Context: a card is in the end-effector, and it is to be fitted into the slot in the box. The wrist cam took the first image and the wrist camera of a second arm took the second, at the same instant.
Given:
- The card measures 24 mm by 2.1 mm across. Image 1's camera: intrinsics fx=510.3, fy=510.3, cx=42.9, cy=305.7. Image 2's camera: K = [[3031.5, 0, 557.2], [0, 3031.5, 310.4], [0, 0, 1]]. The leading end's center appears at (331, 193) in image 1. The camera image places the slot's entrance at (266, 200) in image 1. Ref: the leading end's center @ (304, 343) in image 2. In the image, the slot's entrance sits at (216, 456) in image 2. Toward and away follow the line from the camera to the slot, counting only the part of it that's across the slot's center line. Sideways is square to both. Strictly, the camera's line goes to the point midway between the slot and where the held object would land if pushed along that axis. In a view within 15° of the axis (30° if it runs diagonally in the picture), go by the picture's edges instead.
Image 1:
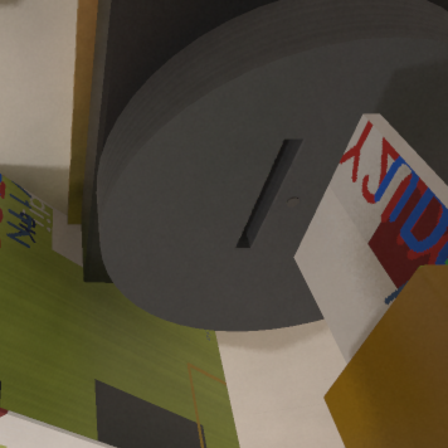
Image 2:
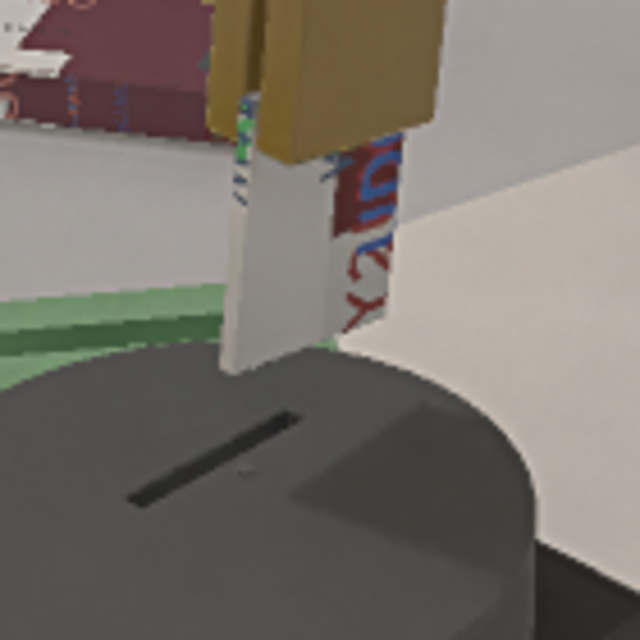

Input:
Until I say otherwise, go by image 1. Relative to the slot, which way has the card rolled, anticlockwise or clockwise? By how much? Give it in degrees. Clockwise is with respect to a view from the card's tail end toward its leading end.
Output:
0°

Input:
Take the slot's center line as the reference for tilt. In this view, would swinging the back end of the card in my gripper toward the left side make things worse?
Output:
No

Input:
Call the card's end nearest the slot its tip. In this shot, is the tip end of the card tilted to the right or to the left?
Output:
It's tilted to the left.

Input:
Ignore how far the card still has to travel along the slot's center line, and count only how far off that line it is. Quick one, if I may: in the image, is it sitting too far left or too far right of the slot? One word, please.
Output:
right

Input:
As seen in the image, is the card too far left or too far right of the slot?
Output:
Too far right

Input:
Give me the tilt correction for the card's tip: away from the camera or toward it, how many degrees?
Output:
Toward the camera, 6°

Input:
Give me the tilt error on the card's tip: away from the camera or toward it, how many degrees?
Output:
Away from the camera, 6°

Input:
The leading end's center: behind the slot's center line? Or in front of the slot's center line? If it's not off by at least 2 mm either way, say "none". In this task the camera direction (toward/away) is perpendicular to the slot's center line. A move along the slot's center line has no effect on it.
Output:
In front

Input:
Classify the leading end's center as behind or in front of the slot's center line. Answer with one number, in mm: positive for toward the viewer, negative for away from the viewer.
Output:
8
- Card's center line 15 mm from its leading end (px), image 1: (377, 264)
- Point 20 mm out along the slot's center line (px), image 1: (297, 293)
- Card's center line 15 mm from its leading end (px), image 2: (315, 220)
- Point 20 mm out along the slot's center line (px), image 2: (209, 300)
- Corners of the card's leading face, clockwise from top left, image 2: (219, 369), (371, 312), (385, 319), (232, 376)
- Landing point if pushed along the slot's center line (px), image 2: (306, 424)
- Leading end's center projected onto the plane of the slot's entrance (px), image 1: (309, 145)
